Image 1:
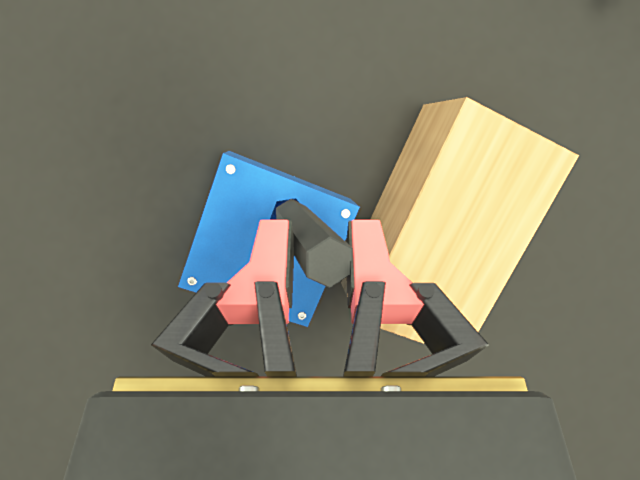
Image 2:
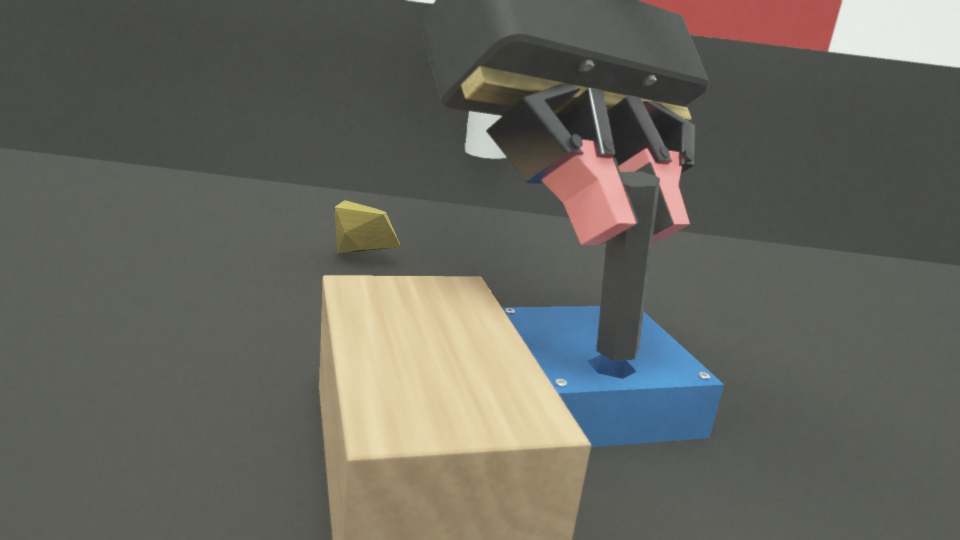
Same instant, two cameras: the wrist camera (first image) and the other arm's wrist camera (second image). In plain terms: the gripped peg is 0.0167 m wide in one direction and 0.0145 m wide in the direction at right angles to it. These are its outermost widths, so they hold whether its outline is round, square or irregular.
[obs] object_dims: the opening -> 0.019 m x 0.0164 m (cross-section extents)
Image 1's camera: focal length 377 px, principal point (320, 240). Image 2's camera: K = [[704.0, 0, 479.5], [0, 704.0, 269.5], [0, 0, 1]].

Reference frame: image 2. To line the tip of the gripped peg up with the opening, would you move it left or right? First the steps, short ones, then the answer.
Tip at (617, 350), opening at (611, 366)
Gap along the axis ≈ 7.9 mm
Pushed straight in, it lands at (613, 368)
Its miss has a component of 2.5 px right
Scale that way ≈ 2.69 px/mm
Offset = 2.5 / 2.69 = 0.9 mm
=> Left
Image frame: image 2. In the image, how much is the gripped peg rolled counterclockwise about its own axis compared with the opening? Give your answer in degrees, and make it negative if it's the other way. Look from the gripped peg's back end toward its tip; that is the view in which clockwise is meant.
22
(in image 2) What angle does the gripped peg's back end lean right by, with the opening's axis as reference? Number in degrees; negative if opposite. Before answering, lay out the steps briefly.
Tip at (617, 350)
50 mm back along its center line: (631, 226)
If it were straight, that would be at (643, 223)
The difference has a component of 11.8 px left
At about 2.95 px/mm, that's 11.8 / 2.95 = 4.0 mm
Its back end leans asin(4.0 / 50) = 5° that way, so its tip points right
=> -5
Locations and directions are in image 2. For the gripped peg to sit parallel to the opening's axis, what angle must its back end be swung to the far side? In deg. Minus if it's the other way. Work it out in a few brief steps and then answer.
If it were straight, the gripped peg would be seen about 64° from end-on
It's seen about 58° from end-on
Its back end leans 64 - 58 = 6° to the near side, so its tip points to the far side
=> 6
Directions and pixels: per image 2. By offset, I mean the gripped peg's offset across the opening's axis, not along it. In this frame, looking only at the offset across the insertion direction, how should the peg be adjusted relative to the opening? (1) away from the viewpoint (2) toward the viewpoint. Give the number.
1
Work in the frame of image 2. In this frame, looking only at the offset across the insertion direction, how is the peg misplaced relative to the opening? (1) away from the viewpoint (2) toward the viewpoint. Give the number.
2
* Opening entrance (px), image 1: (288, 216)
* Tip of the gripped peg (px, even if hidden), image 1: (291, 215)
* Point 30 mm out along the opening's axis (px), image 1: (291, 231)
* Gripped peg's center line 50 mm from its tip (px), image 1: (316, 246)
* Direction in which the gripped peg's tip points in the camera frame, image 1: [-0.24, -0.27, 0.93]
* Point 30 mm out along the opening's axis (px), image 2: (626, 294)
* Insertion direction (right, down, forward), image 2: [-0.11, 0.93, 0.36]
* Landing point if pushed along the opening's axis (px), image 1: (290, 212)
